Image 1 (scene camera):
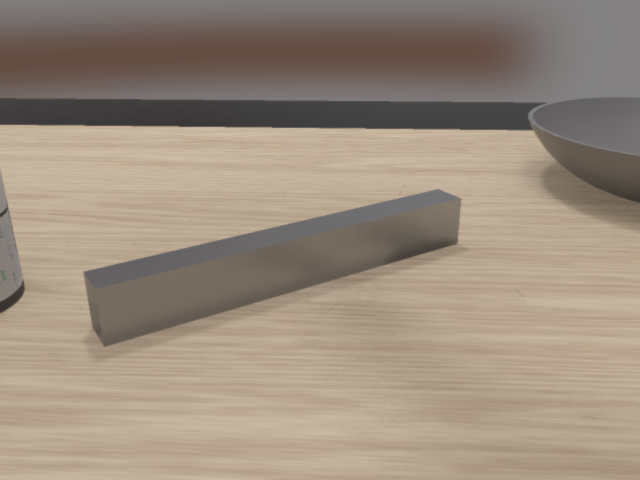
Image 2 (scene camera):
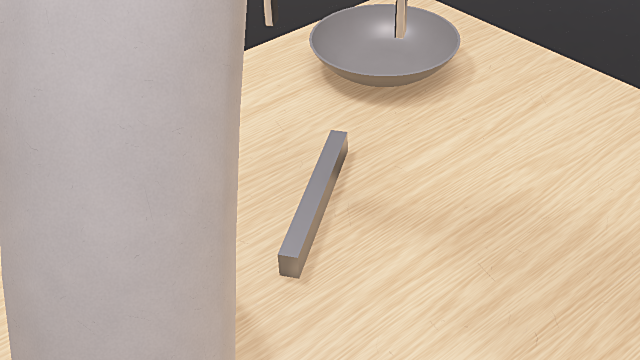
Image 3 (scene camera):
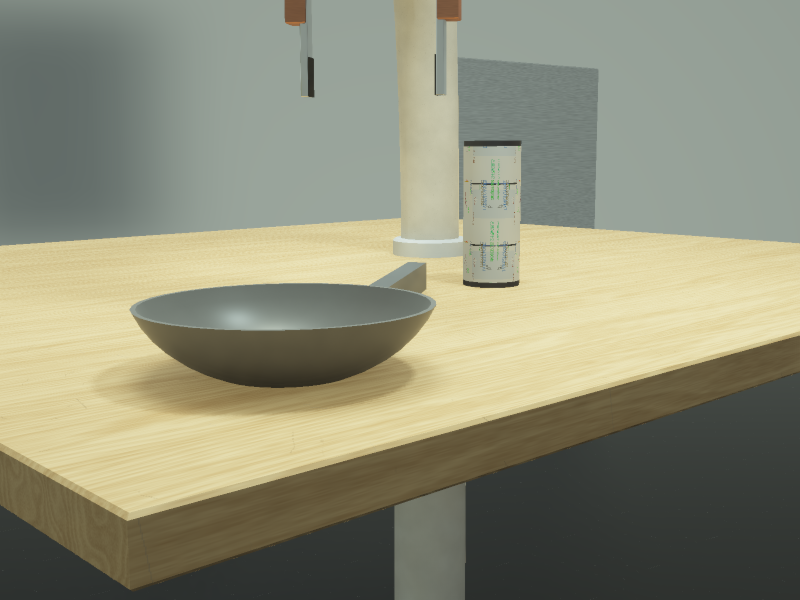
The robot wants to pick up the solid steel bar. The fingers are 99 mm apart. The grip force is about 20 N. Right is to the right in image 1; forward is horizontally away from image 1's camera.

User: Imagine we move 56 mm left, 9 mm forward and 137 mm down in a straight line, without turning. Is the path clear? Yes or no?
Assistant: Yes
